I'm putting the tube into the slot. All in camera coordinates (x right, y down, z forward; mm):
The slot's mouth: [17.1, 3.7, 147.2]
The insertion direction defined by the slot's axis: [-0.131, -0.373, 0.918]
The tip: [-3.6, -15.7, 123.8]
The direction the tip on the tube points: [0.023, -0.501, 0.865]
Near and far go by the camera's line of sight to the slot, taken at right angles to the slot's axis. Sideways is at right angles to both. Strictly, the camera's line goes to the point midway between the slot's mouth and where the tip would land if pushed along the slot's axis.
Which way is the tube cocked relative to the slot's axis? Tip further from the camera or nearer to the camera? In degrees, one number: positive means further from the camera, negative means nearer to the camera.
-3
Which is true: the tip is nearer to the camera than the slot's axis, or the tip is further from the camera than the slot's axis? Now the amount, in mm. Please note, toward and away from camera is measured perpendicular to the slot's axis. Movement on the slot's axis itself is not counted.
nearer, 34.1 mm
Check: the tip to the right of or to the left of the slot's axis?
left
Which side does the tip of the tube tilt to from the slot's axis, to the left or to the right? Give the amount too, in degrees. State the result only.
right, 11 degrees
